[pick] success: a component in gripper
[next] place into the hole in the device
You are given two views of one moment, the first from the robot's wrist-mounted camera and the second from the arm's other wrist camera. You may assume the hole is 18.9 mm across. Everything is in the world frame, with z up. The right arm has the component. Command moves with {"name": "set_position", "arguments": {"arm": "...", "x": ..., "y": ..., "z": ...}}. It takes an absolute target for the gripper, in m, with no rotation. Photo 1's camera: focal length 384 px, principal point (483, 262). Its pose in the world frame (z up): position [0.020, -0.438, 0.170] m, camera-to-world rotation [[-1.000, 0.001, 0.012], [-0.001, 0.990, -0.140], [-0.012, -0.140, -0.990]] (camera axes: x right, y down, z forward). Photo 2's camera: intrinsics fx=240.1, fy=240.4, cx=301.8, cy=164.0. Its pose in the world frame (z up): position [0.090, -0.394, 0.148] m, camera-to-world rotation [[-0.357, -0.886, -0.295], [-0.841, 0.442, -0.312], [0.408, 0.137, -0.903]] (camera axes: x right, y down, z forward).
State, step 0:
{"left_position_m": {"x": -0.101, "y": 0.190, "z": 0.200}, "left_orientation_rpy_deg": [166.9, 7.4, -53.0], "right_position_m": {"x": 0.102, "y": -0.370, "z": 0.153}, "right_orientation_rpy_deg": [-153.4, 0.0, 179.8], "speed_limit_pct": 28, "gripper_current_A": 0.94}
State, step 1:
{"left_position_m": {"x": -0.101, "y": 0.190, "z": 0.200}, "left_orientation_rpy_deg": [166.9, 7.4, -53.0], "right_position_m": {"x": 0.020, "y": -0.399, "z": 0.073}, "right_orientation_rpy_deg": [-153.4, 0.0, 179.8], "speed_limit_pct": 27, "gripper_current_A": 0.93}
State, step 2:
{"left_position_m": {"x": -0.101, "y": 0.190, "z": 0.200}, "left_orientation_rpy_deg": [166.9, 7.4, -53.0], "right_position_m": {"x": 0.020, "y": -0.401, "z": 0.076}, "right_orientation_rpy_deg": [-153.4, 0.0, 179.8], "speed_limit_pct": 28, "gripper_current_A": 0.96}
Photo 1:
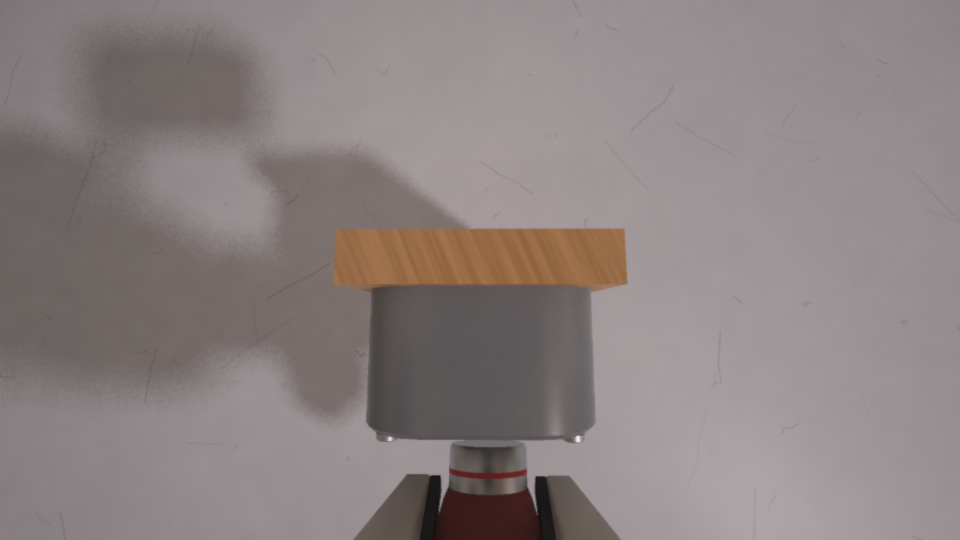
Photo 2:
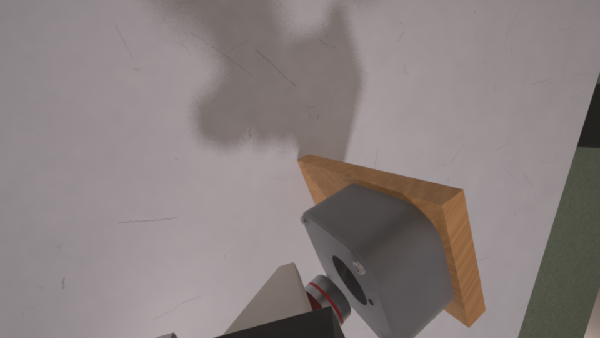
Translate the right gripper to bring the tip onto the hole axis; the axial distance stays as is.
{"name": "set_position", "arguments": {"arm": "right", "x": 0.023, "y": -0.401, "z": 0.077}}
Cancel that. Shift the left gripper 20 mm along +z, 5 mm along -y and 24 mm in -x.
{"name": "set_position", "arguments": {"arm": "left", "x": -0.125, "y": 0.185, "z": 0.220}}
